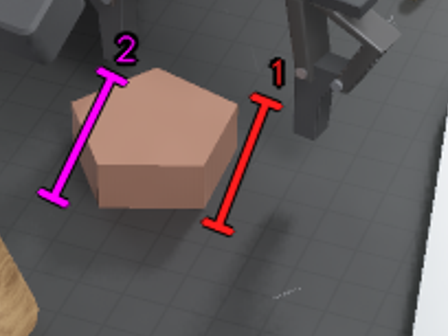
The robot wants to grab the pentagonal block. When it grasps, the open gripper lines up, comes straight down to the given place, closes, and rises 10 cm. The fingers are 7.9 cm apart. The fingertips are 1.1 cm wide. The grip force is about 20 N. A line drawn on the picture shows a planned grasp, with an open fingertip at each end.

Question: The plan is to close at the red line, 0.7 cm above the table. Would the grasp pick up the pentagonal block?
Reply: No.
